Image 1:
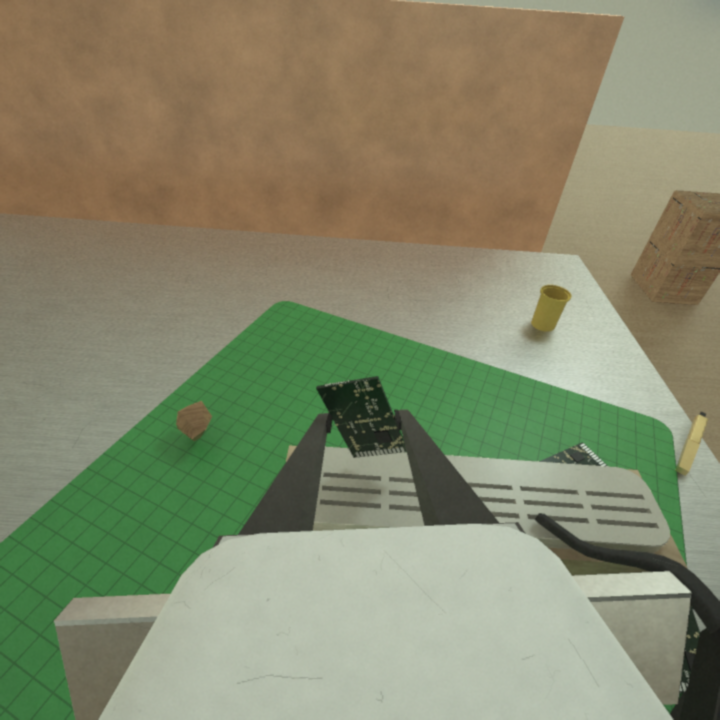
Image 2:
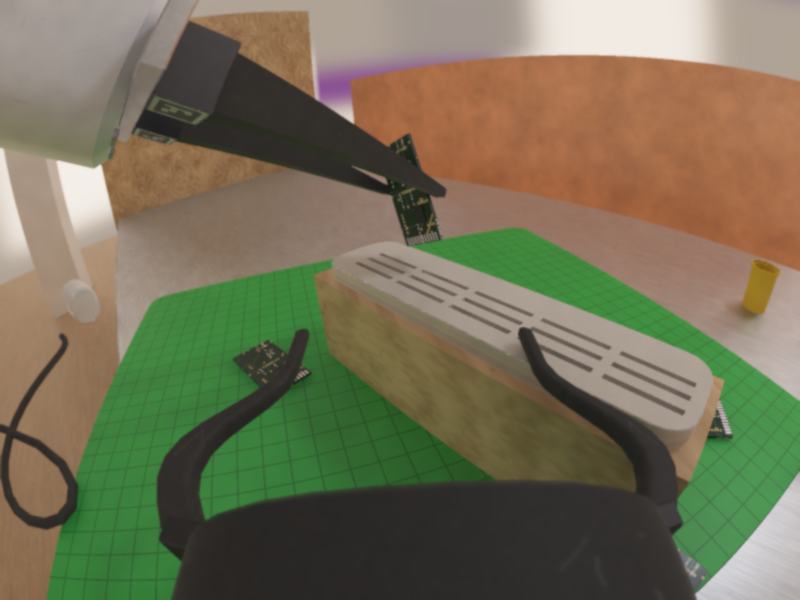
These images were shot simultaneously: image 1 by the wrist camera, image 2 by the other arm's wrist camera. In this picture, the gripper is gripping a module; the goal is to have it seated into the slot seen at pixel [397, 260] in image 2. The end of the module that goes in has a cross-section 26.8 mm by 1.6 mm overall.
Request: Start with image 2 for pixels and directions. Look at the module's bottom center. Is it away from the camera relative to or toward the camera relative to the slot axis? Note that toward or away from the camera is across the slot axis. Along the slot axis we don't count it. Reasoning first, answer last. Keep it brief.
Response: Image 2: bottom at (424, 243), slot at (397, 260)
Image 1: bottom at (380, 453), slot at (352, 476)
Let g be the gap along the axis, d the offset away from image 2's camera, and s the offset to the right in image 2
s ≈ 13.4 mm
In image 2 it looks 7.0 mm out along the axis: 0.92 g + 0.39 d - 0.01 s = 7.0
In image 1 it looks 12.6 mm across the axis (right is positive): -0.76 d + 0.64 s = 12.6
Solving: g = 10.0 mm, d = -5.3 mm
Answer: Toward

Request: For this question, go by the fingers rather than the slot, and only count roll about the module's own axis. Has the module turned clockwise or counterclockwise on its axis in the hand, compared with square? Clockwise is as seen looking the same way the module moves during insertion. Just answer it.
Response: Clockwise

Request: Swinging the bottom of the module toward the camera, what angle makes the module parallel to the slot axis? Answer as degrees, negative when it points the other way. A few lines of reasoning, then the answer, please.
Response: If it were straight, the module would be seen about 70° from end-on
It's seen about 86° from end-on
Its rear end leans 86 - 70 = 16° away from the camera, so its bottom points toward the camera
Answer: -16

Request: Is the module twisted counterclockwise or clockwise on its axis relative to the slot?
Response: Clockwise

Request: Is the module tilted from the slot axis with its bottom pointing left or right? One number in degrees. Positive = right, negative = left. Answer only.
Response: 13

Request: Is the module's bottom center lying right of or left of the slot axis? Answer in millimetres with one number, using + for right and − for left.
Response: 13.4

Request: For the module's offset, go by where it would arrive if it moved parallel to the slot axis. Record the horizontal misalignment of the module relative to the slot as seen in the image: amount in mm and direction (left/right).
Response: 13.4 mm right

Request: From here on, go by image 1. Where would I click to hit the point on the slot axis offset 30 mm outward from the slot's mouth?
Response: (355, 436)

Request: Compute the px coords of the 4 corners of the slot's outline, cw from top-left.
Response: (323, 472), (381, 476), (381, 480), (323, 476)

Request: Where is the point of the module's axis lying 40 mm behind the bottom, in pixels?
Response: (353, 397)

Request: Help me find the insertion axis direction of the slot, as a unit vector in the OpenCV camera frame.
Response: [-0.05, 0.75, 0.66]

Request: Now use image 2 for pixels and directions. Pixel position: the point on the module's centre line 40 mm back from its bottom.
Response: (398, 161)

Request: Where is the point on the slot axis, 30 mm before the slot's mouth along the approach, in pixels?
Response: (392, 200)

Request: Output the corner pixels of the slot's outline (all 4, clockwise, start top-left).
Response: (377, 254), (381, 252), (418, 267), (414, 269)

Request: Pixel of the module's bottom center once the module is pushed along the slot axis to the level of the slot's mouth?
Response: (425, 262)

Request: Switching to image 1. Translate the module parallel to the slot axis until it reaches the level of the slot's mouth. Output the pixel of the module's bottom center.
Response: (378, 466)

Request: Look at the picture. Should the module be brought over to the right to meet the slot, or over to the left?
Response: left

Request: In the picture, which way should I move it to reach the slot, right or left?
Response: left
